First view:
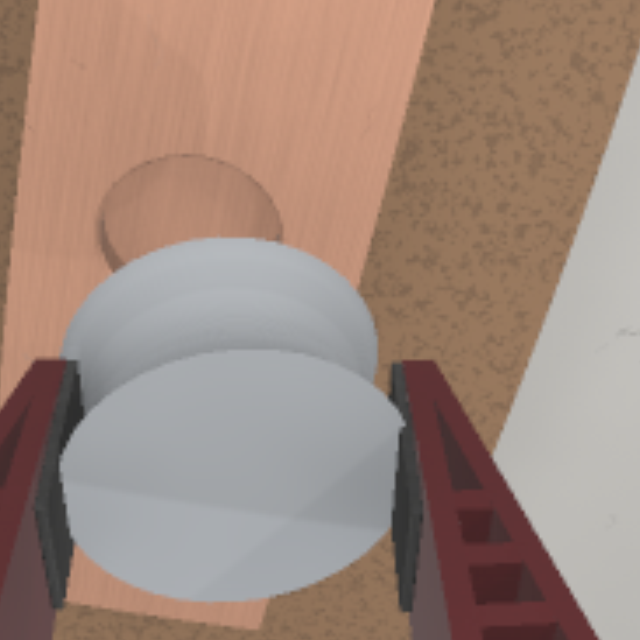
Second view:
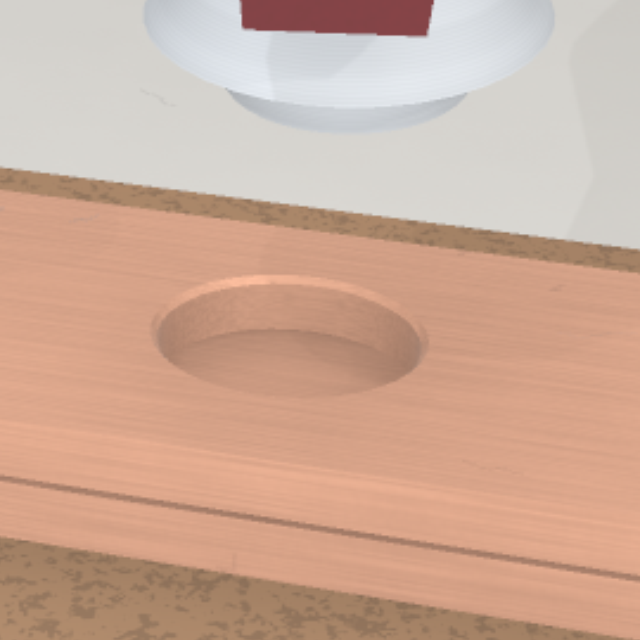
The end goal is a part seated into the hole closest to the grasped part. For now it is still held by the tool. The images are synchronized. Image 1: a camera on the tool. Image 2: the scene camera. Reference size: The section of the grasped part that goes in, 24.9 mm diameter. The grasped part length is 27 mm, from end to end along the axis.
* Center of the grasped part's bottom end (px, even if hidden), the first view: (215, 336)
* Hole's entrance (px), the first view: (188, 239)
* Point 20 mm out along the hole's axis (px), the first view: (179, 316)
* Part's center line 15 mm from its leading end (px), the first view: (226, 416)
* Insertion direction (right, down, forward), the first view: [0.00, -0.43, 0.90]
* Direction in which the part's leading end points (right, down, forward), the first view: [-0.13, -0.46, 0.88]
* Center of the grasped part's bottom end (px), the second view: (346, 74)
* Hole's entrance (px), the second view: (289, 333)
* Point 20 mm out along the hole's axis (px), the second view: (298, 150)
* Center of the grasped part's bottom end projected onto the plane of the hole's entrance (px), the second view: (329, 358)
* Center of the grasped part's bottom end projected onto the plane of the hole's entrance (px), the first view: (223, 215)

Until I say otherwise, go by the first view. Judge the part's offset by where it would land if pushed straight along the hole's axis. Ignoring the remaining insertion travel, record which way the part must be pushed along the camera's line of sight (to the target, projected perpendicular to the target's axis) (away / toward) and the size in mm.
Away, 4.7 mm

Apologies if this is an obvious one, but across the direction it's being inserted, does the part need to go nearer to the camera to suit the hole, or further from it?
further

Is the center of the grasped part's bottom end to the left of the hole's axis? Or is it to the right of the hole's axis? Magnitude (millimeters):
4.8 mm right

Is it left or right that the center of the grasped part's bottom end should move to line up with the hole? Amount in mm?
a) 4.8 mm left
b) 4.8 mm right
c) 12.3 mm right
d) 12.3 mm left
a

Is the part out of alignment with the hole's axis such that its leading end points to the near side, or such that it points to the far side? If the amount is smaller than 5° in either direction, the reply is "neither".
neither

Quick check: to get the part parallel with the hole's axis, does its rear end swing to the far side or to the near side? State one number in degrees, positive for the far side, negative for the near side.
-1.4

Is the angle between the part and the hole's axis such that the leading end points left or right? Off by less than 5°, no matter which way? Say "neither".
Left

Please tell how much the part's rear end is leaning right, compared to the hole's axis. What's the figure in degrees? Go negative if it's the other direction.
7.5

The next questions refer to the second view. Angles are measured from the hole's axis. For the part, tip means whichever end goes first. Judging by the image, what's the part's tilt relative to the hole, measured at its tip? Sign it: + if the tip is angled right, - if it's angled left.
2.1°

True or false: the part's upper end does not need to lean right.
false
